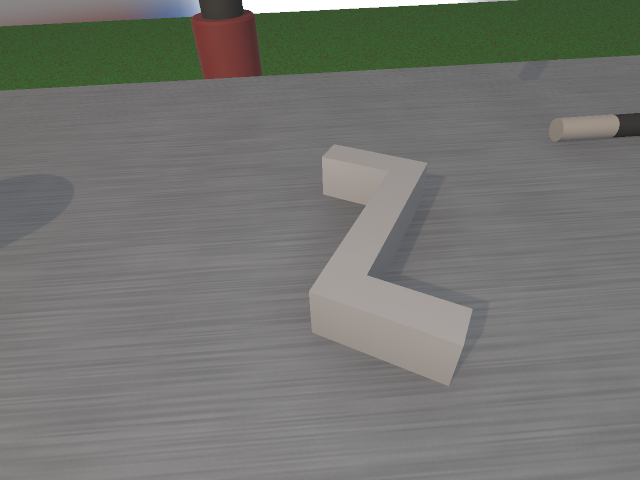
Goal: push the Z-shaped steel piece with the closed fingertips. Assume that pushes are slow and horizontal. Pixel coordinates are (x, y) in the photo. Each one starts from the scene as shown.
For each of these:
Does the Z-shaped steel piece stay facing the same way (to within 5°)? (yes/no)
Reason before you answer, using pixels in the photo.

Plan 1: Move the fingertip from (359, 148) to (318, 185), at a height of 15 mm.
Center of mass: (377, 236)
Looking along the push, its line passes 47 mm right of the center of mass.
Pushing on the right turns it counterclockwise.
Answer: no

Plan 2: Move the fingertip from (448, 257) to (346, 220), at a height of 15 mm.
Center of mass: (377, 236)
The line of the push goes through the center of mass.
That leaves almost no lever to turn it.
Answer: yes

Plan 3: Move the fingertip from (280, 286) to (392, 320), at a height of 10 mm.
Center of mass: (377, 236)
Looking along the push, its line passes 44 mm right of the center of mass.
Pushing on the right turns it counterclockwise.
Answer: no

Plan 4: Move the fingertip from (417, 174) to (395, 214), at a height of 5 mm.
Center of mass: (377, 236)
The line of the push goes through the center of mass.
That leaves almost no lever to turn it.
Answer: yes

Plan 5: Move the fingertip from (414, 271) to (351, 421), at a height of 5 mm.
Center of mass: (377, 236)
Looking along the push, its line passes 22 mm left of the center of mass.
Pushing on the left turns it clockwise.
Answer: no

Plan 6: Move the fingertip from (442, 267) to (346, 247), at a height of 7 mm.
Center of mass: (377, 236)
Looking along the push, its line passes 5 mm left of the center of mass.
Pushing on the left turns it clockwise.
Answer: no

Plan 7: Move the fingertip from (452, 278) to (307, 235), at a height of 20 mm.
Center of mass: (377, 236)
Looking along the push, its line passes 21 mm left of the center of mass.
Pushing on the left turns it clockwise.
Answer: no

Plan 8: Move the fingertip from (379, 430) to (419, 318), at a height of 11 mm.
Center of mass: (377, 236)
Looking along the push, its line passes 31 mm right of the center of mass.
Pushing on the right turns it counterclockwise.
Answer: no
